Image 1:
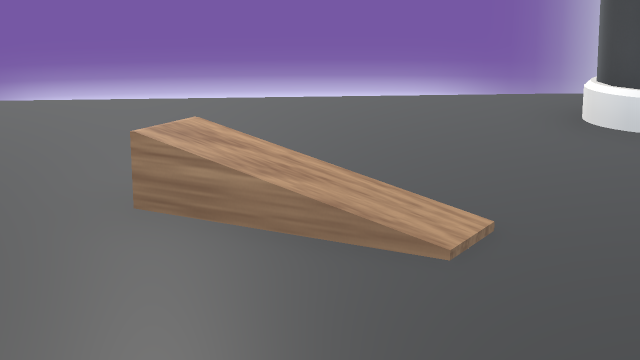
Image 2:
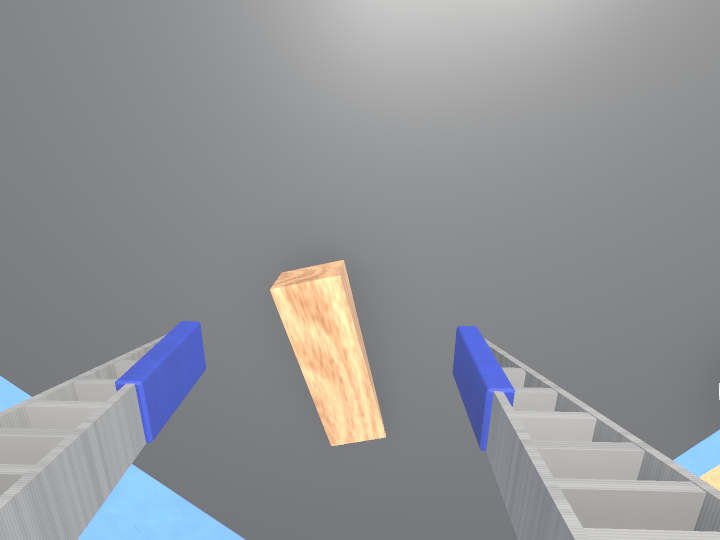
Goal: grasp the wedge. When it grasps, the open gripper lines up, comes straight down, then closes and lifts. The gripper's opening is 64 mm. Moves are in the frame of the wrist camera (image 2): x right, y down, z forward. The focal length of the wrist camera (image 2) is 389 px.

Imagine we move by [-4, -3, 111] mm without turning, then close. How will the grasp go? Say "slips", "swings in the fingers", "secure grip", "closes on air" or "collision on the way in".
secure grip
